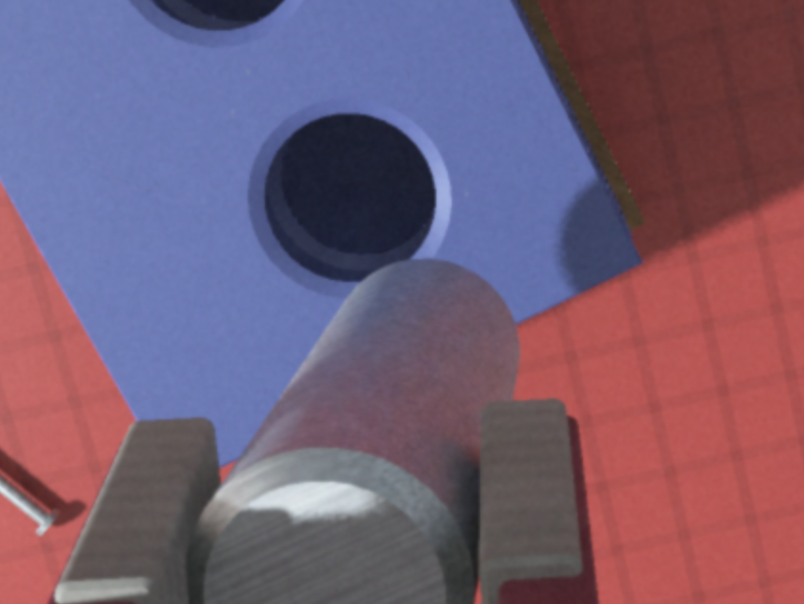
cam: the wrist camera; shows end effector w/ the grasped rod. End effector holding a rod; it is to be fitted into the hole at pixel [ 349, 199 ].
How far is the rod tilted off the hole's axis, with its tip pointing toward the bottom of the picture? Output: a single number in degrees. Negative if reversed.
1
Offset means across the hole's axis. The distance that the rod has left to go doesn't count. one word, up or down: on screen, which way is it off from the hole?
down
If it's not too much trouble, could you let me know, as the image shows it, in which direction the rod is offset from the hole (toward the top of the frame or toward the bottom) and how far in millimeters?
Toward the bottom of the frame, 13.6 mm
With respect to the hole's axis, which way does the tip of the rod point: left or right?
right
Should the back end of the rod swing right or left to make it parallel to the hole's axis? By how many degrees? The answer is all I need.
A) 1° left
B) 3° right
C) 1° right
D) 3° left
B
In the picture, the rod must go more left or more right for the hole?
More left
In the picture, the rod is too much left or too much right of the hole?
Too much right
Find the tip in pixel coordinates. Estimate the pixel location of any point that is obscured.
(427, 347)
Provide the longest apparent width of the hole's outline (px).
174
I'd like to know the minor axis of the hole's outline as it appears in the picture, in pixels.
168
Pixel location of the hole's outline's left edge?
(263, 200)
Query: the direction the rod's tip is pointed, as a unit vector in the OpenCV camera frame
[0.03, -0.20, 0.98]
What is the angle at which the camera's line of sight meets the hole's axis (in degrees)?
11
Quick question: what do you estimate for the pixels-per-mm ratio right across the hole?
7.6
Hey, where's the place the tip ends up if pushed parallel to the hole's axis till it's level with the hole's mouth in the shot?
(435, 300)
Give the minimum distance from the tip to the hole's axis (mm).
17.5
